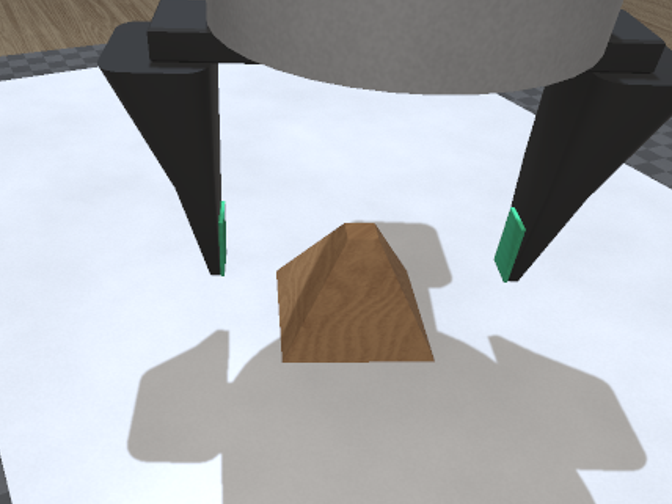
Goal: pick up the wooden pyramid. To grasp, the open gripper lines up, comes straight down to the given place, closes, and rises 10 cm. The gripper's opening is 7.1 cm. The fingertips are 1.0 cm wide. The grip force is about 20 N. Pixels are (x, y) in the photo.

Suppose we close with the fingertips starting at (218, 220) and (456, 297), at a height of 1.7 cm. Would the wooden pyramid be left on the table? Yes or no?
Yes
